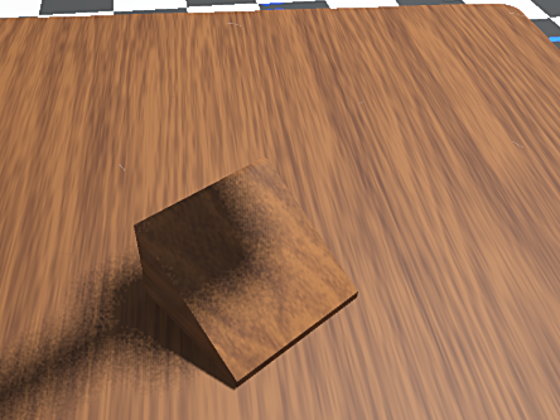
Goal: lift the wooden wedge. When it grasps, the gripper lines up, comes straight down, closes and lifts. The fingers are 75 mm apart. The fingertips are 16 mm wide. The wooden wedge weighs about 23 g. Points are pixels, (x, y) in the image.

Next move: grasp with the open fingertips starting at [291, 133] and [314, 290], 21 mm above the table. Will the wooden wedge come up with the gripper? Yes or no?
No
